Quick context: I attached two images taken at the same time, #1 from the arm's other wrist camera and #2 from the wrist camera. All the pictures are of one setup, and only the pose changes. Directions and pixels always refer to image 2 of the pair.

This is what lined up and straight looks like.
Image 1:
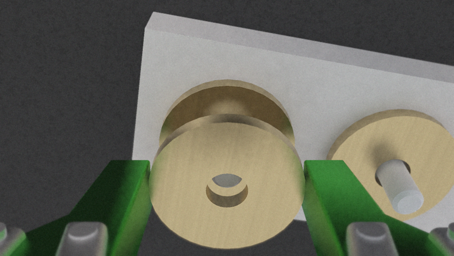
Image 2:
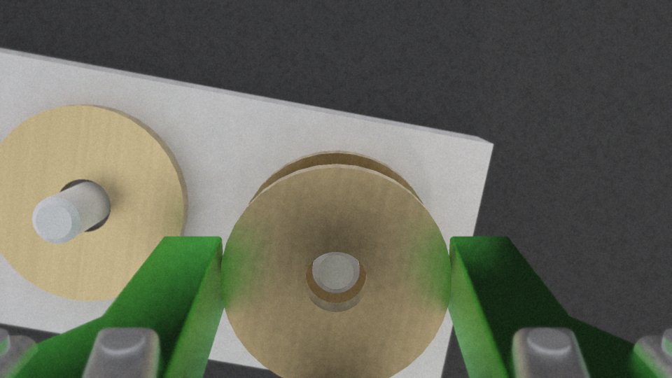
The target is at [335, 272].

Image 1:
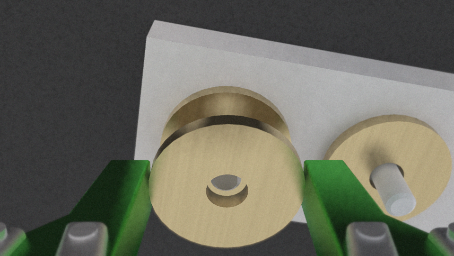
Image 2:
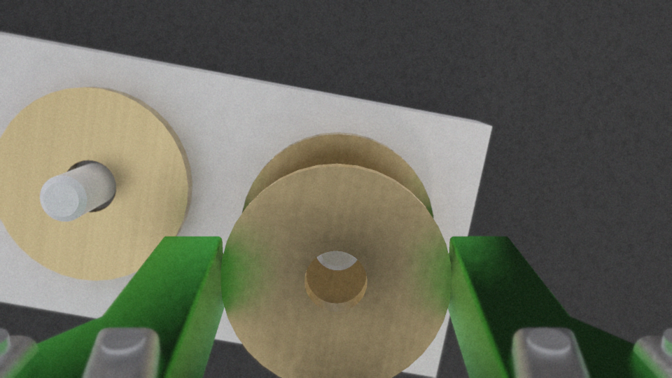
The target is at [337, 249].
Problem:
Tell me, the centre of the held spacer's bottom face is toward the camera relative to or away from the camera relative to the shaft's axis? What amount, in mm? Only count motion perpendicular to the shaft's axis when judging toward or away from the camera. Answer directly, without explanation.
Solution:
away, 3.2 mm
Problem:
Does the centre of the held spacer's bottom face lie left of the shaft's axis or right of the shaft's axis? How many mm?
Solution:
left, 0.3 mm
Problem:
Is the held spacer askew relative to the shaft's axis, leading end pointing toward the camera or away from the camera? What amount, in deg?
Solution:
away, 2°
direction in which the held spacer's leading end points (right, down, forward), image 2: [0.02, -0.14, 0.99]
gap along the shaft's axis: 4.0 mm

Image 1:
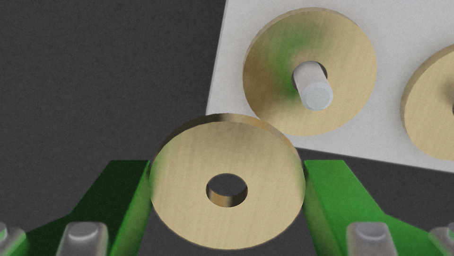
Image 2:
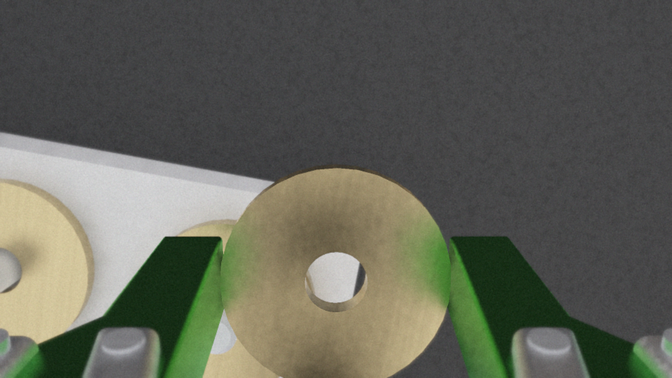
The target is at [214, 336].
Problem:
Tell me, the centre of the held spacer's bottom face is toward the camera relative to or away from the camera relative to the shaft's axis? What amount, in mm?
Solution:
toward, 21.4 mm
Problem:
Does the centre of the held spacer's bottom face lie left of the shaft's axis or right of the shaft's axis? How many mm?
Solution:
right, 17.7 mm
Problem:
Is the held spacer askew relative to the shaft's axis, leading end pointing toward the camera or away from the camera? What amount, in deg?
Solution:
away, 1°
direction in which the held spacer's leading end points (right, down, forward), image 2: [-0.03, -0.19, 0.98]
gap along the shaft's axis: 12.0 mm
